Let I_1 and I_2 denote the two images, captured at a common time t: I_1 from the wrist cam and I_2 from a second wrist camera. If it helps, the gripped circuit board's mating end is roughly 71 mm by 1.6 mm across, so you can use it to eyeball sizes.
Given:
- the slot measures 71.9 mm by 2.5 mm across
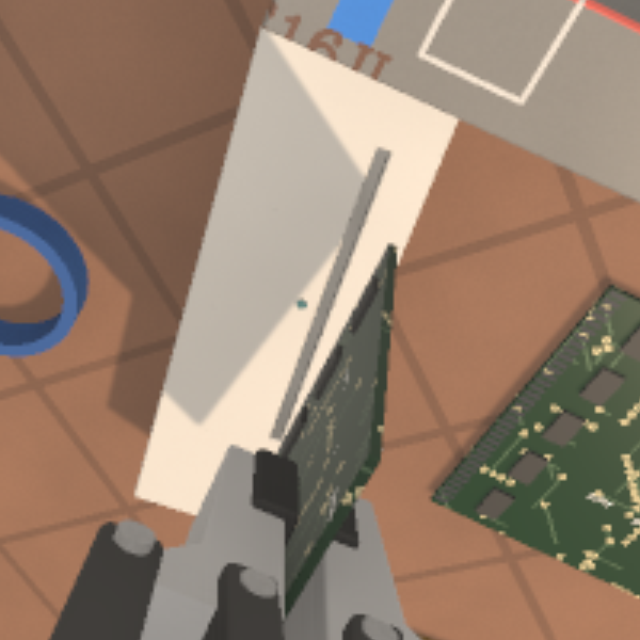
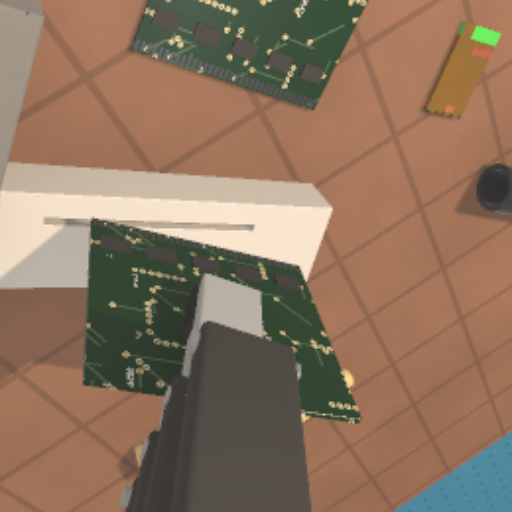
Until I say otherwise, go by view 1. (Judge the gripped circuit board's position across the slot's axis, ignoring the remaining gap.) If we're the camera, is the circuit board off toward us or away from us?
away from us
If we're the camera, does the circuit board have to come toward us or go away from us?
toward us
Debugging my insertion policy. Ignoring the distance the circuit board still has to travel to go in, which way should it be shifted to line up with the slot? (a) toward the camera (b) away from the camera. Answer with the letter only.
a
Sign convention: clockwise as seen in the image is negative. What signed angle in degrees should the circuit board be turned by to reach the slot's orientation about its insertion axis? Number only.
7.0
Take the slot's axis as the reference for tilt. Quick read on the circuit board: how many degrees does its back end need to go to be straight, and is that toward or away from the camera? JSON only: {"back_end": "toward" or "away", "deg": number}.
{"back_end": "away", "deg": 10.3}
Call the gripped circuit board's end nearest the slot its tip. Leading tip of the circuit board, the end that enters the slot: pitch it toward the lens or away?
Toward the lens
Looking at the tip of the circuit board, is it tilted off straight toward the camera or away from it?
Away
